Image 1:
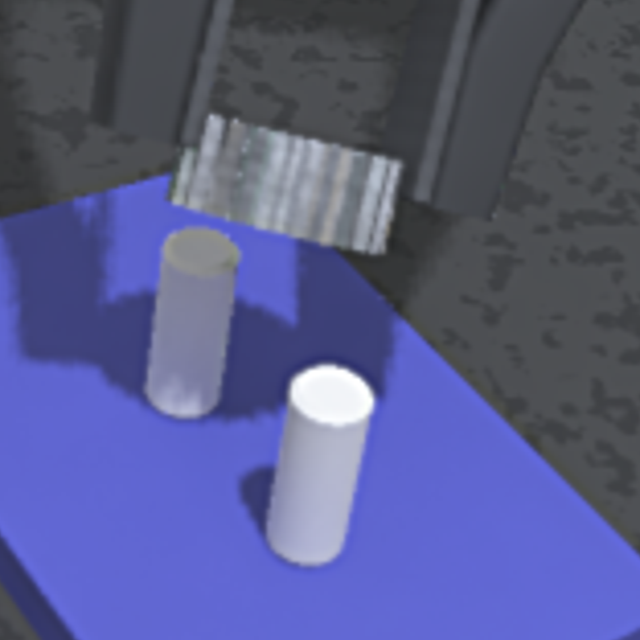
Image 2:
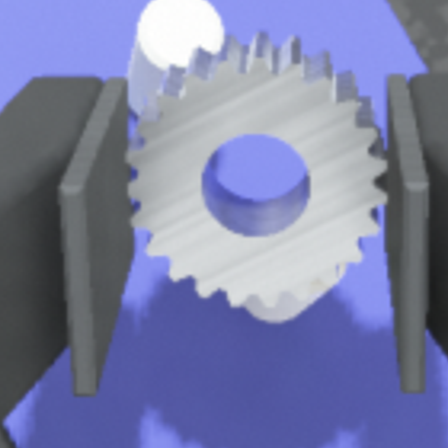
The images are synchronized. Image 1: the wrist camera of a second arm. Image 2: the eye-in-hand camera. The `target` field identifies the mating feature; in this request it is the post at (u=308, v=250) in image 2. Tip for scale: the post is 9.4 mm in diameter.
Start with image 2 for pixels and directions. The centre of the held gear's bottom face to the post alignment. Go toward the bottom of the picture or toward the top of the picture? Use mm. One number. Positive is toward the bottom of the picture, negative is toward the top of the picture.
8.4
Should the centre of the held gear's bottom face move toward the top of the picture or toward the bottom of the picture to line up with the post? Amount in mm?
Down, 8.4 mm
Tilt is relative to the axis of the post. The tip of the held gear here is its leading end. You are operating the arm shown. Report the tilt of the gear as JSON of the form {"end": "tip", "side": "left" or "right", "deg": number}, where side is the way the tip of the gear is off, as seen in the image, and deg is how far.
{"end": "tip", "side": "right", "deg": 9}
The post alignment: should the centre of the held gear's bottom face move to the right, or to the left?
Right
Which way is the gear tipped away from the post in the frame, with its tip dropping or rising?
rising
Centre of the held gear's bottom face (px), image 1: x=273, y=226
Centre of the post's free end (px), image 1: x=202, y=246
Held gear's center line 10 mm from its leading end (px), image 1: x=294, y=141
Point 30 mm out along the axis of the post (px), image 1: x=232, y=36
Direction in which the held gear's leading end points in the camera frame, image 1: [-0.24, 0.97, -0.02]
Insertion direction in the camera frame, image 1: [-0.23, 0.81, 0.54]
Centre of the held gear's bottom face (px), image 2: x=259, y=151
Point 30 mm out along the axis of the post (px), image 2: x=366, y=192
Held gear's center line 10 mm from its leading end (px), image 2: x=256, y=184
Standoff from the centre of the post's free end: 10.3 mm
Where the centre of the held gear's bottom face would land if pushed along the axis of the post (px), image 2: x=245, y=173
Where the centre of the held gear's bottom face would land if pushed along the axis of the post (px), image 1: x=262, y=295
